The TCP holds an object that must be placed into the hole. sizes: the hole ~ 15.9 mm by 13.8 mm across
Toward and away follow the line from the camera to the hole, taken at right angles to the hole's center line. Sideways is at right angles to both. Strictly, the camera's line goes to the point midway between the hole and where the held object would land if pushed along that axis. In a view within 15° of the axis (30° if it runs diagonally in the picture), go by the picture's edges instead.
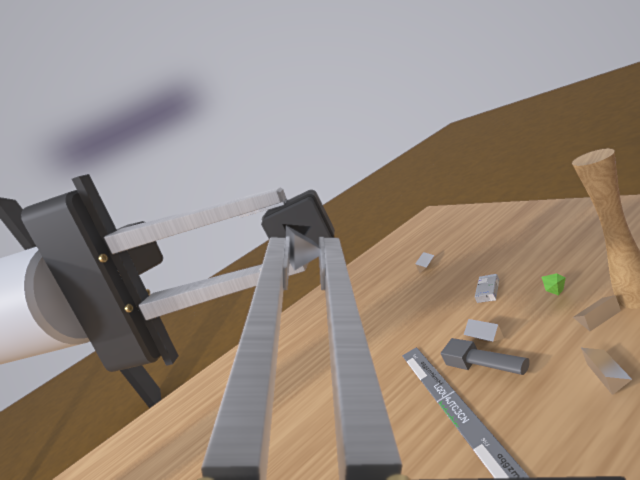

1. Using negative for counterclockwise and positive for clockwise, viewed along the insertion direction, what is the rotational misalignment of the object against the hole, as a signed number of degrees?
+27.3°
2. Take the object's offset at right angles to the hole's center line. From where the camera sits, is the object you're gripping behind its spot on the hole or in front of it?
In front
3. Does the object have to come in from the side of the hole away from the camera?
No
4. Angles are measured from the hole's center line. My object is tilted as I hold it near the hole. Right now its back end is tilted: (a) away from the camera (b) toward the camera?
b
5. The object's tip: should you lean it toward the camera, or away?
toward
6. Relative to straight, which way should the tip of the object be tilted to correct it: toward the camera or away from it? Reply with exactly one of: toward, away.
toward
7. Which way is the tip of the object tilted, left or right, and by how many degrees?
Left, 11.0 degrees
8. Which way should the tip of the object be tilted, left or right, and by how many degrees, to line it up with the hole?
Right, 11.0 degrees
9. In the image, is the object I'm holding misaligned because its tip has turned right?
No
